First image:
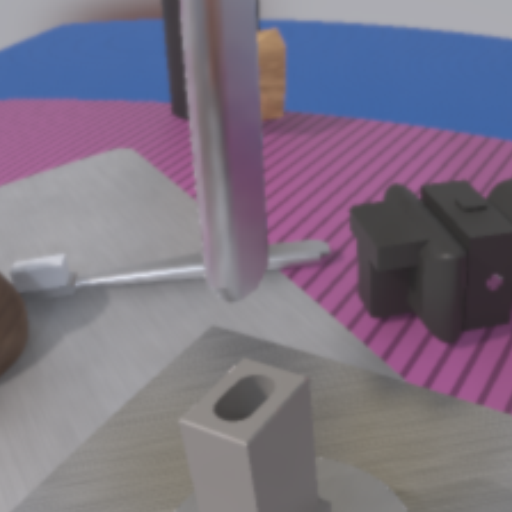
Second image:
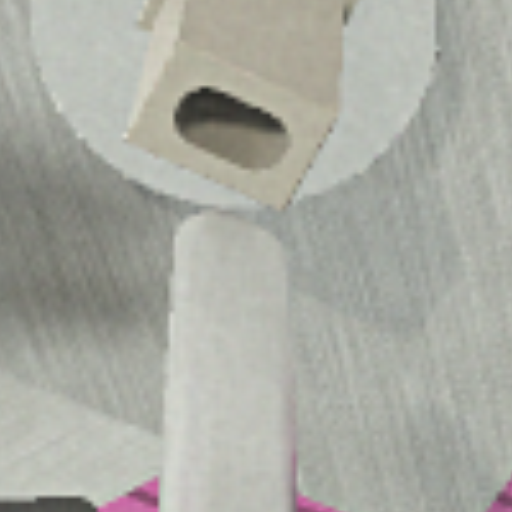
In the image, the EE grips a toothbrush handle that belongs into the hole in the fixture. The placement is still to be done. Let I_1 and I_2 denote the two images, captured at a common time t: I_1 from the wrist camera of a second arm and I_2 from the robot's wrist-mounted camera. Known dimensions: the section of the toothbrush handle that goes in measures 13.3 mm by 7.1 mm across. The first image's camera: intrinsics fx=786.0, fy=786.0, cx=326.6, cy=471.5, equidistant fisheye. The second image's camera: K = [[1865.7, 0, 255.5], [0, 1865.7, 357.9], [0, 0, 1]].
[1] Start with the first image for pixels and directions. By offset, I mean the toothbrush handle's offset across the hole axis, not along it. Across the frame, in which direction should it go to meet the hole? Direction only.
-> left

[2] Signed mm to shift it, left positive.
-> 2 mm

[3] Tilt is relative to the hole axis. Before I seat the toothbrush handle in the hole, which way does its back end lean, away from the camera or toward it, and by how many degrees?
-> Away from the camera, by 2.7 degrees.

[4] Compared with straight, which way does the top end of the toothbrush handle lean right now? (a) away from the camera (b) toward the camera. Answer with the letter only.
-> a

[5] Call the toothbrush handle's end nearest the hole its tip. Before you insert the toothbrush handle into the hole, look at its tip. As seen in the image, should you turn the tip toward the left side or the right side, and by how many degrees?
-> The right side, 2.3 degrees

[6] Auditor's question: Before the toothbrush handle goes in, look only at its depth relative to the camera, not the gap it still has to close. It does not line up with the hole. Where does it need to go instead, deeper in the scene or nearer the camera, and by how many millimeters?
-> Nearer the camera, 1 mm

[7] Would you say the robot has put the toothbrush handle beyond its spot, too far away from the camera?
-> Yes
